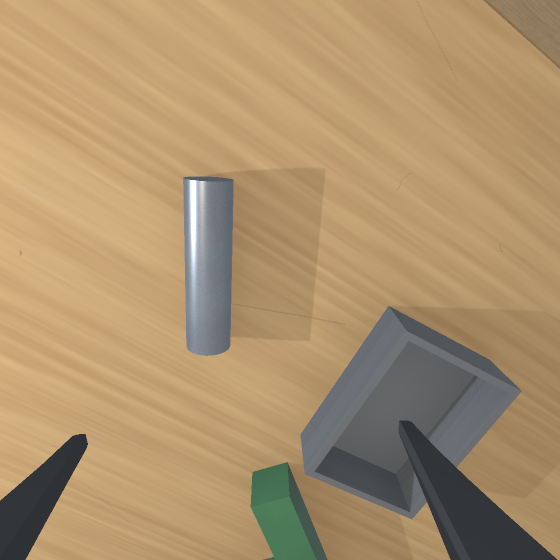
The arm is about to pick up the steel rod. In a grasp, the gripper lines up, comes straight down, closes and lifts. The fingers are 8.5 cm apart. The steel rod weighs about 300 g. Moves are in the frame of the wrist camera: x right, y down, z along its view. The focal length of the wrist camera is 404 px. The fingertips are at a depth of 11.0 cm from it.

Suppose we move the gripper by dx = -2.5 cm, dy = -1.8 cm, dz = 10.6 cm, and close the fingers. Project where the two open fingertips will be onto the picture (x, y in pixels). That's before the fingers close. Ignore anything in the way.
[135, 327] and [293, 321]

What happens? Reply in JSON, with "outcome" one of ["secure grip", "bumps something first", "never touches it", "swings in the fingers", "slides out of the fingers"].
{"outcome": "secure grip"}

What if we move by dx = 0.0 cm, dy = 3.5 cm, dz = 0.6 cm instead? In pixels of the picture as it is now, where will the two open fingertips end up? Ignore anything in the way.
[96, 552] and [392, 539]
